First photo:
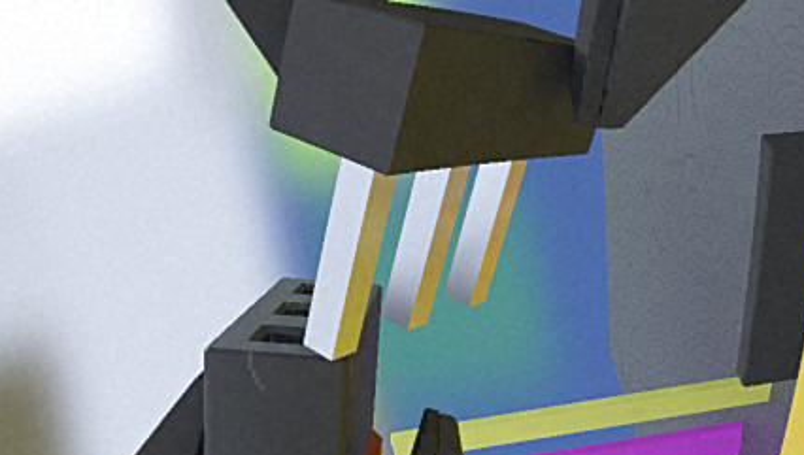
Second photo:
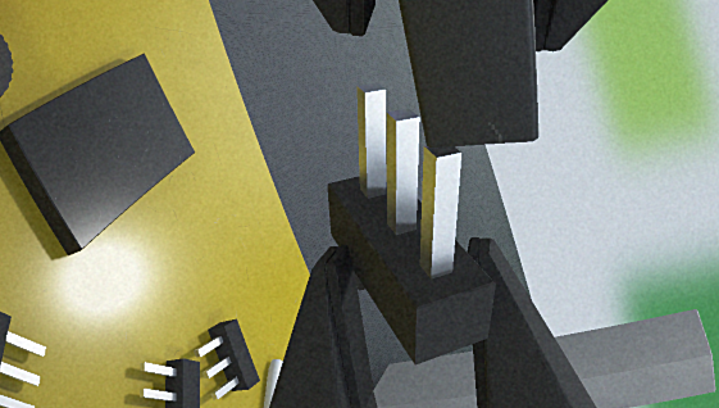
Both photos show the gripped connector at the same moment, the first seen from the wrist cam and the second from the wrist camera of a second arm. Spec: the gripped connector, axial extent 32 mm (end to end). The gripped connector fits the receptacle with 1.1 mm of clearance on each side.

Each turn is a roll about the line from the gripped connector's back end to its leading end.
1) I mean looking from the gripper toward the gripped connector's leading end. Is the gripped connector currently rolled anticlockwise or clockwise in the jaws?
clockwise
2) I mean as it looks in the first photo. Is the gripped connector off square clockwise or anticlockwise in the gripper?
clockwise
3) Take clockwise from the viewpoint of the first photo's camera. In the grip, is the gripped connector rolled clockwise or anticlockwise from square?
clockwise
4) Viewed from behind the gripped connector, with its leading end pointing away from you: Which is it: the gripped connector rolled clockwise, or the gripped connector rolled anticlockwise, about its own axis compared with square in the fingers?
clockwise
